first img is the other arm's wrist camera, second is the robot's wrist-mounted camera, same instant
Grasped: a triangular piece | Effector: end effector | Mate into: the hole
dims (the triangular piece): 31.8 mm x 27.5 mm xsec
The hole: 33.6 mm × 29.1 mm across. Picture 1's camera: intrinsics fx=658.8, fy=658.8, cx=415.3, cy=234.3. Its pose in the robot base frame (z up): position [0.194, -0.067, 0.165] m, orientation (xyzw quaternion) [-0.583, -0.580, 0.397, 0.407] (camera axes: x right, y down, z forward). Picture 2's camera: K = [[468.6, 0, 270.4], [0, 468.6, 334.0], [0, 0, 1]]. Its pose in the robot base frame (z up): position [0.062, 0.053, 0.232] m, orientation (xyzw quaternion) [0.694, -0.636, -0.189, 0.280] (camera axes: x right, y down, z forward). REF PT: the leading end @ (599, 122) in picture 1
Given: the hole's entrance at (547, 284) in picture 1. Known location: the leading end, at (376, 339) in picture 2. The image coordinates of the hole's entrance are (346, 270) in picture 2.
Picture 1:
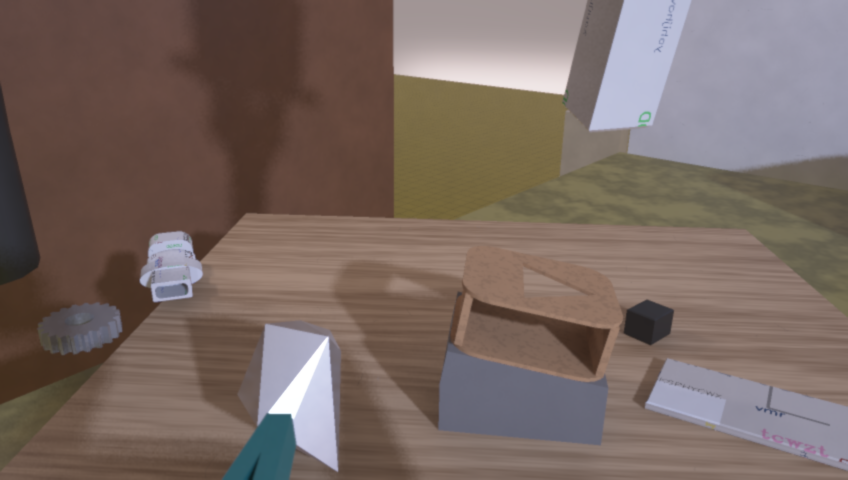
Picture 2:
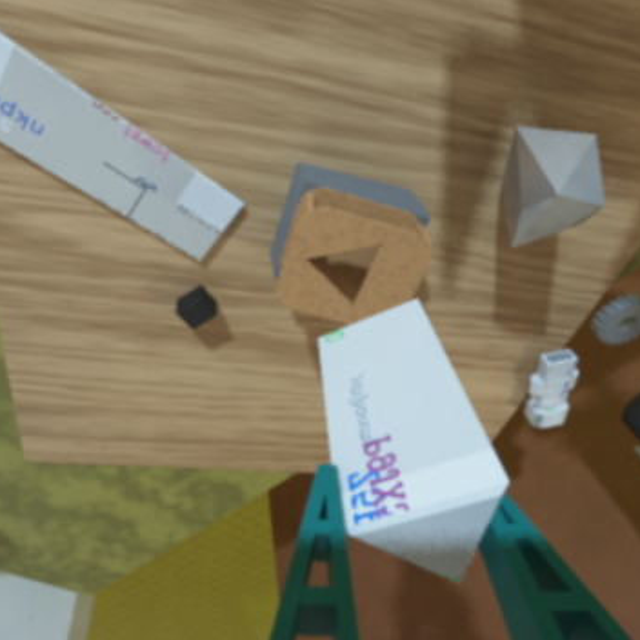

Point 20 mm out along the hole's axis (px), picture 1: (560, 238)
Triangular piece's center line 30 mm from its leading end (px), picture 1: (624, 31)
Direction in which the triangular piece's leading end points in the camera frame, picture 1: [-0.14, 0.89, 0.44]
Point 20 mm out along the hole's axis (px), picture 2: (349, 294)
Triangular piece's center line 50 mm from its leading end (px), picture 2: (412, 461)
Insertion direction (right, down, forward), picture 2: [0.07, -0.60, 0.80]
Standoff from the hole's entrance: 68.4 mm
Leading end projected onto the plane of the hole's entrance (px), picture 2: (358, 243)
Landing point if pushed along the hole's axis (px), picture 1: (549, 299)
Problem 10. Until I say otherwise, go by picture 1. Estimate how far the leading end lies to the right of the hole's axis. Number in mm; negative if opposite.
2.1
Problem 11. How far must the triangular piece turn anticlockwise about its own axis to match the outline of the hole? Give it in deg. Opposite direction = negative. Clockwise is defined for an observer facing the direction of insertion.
-12
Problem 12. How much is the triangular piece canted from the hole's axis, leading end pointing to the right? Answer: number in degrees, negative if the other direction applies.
0
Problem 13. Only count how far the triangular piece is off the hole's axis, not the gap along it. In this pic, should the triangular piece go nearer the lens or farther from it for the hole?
Farther
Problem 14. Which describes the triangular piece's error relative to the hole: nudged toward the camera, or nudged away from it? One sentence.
It's nudged toward the camera.
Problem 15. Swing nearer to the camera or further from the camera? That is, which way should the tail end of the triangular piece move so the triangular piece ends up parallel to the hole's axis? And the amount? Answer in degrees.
Further, 5 deg
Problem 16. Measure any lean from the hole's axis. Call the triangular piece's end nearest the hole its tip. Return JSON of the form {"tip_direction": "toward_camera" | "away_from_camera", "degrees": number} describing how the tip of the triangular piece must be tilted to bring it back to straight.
{"tip_direction": "toward_camera", "degrees": 5}
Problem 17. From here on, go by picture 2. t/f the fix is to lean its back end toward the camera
false
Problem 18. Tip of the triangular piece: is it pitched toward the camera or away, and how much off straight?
Away, 3°
